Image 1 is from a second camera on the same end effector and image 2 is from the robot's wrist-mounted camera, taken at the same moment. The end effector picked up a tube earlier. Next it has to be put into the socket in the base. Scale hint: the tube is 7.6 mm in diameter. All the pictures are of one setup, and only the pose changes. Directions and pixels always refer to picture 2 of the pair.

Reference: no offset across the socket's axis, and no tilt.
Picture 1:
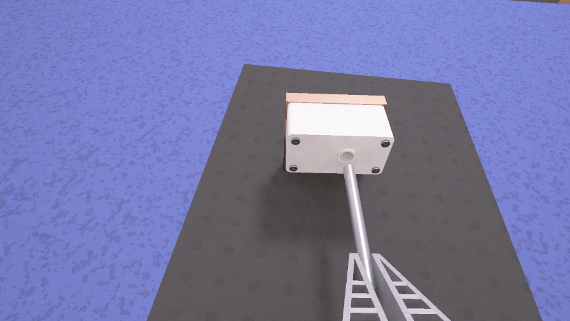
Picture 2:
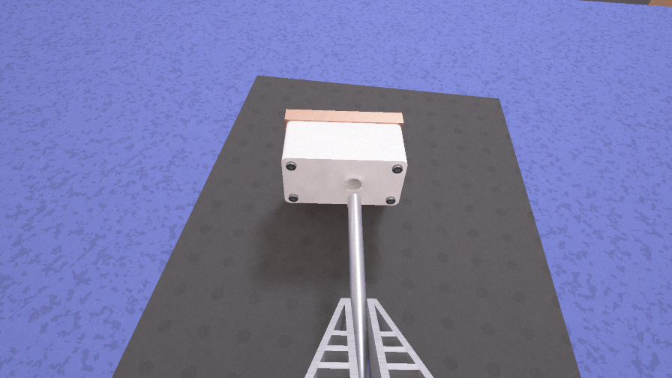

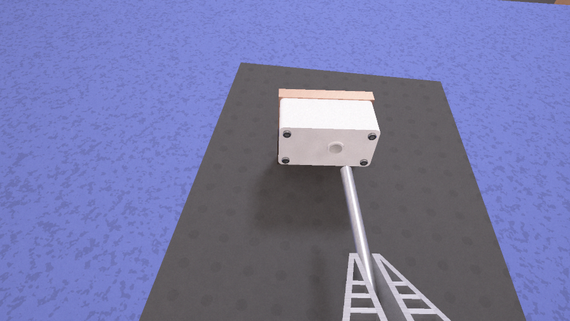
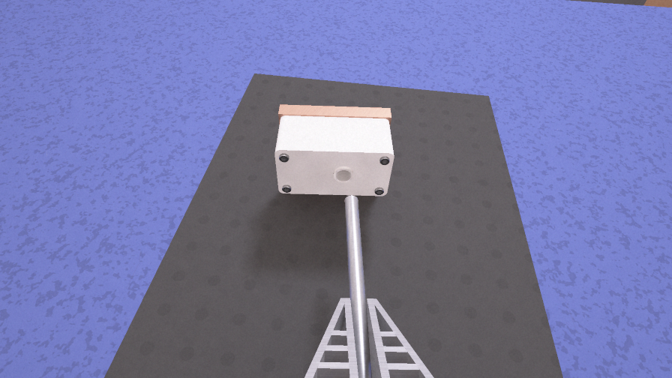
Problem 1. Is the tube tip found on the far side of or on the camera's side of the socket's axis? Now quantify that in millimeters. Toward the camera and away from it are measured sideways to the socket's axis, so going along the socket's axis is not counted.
3.5 mm to the camera's side
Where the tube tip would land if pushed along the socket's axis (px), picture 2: x=350, y=171

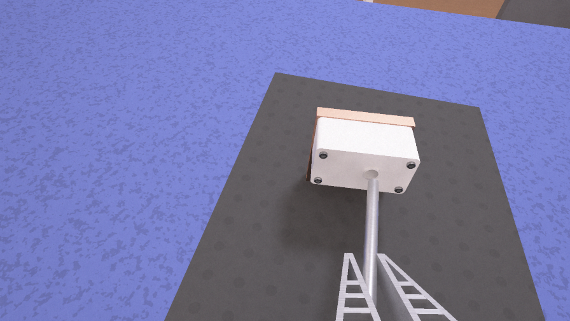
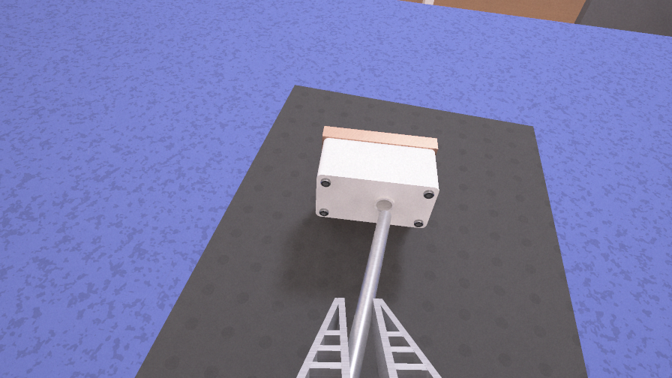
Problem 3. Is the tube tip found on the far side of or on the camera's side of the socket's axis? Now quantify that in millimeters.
0.1 mm to the camera's side
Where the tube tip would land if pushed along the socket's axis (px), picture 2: x=385, y=205
